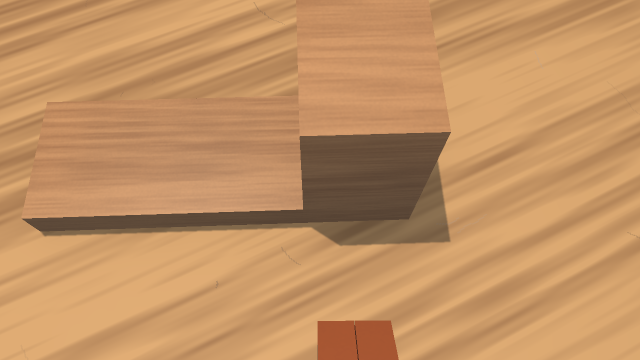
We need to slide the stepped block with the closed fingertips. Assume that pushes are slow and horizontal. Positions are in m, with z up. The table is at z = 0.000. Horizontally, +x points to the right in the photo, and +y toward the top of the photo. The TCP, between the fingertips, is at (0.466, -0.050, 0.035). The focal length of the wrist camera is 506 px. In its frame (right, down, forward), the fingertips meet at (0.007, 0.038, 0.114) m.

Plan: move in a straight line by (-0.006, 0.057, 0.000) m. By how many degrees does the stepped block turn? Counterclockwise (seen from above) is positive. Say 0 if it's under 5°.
6
